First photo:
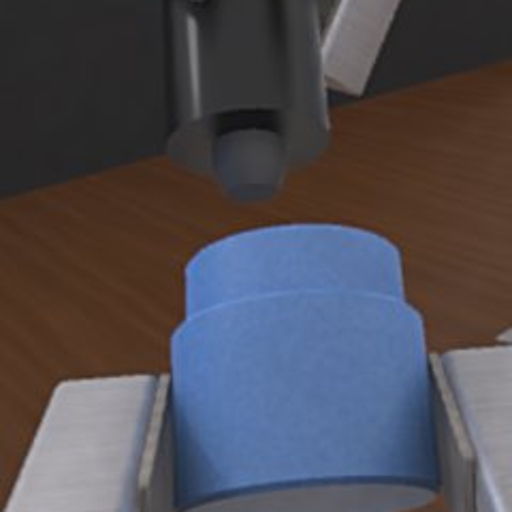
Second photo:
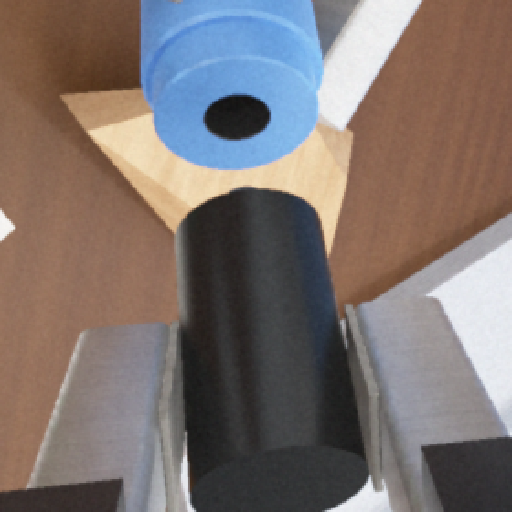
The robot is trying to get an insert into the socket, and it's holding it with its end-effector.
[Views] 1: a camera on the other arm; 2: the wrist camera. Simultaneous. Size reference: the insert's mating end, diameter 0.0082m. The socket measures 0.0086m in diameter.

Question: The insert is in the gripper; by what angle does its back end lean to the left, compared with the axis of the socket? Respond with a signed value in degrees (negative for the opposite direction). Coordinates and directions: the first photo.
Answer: 1
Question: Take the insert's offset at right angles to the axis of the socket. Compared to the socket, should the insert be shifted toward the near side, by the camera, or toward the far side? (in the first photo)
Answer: Toward the near side, 3.3 mm.
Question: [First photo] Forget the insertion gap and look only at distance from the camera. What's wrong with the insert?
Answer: Too far from the camera.
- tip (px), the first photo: (251,193)
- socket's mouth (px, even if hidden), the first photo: (293,263)
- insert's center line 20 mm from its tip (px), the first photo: (241,35)
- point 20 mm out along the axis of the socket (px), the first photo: (281,93)
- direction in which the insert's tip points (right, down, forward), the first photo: [0.10, 0.89, -0.44]
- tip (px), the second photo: (244,199)
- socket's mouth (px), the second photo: (237,118)
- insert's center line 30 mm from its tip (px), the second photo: (272,418)
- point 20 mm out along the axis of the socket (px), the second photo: (248,241)
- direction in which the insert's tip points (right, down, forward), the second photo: [-0.16, -0.70, 0.70]
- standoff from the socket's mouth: 0.96 cm
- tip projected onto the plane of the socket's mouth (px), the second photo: (239,144)
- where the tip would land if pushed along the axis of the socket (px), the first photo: (256,277)
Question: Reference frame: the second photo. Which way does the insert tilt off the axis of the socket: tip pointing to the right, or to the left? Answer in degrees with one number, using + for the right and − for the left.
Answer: -1
